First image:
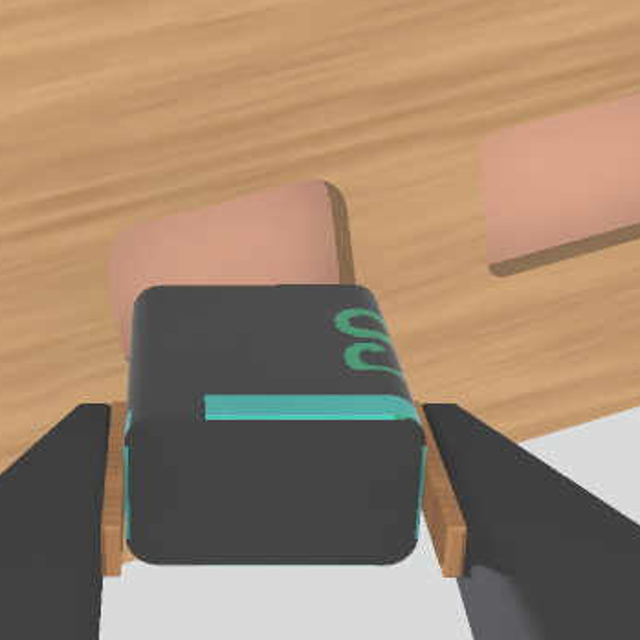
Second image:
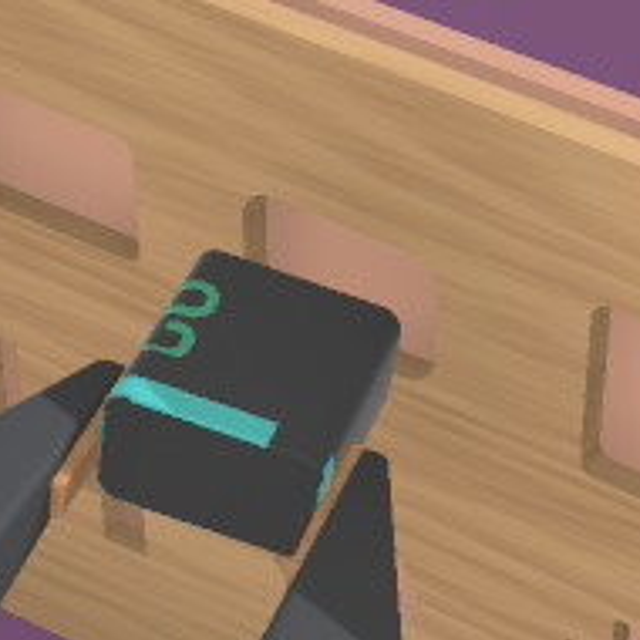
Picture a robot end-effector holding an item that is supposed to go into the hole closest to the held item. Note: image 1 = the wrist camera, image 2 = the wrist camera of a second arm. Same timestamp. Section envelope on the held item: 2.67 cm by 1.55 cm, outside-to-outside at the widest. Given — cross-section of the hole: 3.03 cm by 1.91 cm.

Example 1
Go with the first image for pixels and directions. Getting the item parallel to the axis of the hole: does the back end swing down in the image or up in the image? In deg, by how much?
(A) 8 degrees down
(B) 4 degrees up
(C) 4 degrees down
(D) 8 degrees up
B
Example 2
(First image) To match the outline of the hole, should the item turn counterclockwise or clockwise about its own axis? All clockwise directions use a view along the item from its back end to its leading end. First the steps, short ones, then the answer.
Across its leading end, its midline runs from (133, 350) to (375, 349)
Matched to the hole, that would run from (135, 368) to (374, 331)
So it's rolled about 9° clockwise
=> Counterclockwise
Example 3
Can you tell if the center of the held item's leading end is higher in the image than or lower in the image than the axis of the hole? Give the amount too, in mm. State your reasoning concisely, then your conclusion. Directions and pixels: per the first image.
Leading end at (253, 349), hole at (234, 278)
Gap along the axis ≈ 14.6 mm
Pushed straight in, it lands at (211, 310)
Its miss has a component of 30.1 px down in the image
Scale that way ≈ 8.04 px/mm
Offset = 30.1 / 8.04 = 3.7 mm
=> Lower, 3.7 mm
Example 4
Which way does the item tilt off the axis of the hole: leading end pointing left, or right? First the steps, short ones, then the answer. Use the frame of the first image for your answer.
Leading end at (253, 349)
30 mm back along its center line: (271, 478)
If it were straight, that would be at (368, 454)
The difference has a component of 90.8 px left
At about 10.22 px/mm, that's 90.8 / 10.22 = 8.9 mm
Its back end leans asin(8.9 / 30) = 17° that way, so its leading end points right
=> Right
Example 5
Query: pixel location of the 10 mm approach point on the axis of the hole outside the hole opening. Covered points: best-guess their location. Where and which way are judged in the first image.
(264, 303)
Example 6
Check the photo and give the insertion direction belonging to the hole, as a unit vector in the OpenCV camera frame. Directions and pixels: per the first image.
[-0.26, -0.37, 0.89]
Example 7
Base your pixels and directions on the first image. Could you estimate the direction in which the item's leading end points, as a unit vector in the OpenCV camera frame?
[0.04, -0.44, 0.90]
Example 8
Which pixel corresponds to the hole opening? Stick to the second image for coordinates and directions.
(338, 288)
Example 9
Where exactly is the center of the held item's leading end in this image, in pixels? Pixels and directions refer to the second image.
(294, 328)
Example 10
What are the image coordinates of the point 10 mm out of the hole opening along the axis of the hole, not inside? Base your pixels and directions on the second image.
(293, 323)
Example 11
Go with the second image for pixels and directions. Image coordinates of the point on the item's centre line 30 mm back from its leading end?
(216, 464)
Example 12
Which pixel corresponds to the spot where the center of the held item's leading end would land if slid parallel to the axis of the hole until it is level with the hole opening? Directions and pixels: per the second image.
(360, 276)
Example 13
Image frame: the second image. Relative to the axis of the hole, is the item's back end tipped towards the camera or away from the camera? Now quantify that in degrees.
Towards, 12 degrees
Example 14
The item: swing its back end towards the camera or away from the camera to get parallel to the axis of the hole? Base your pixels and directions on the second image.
Away
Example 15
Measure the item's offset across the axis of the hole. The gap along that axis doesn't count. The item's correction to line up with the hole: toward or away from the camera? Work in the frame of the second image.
Away
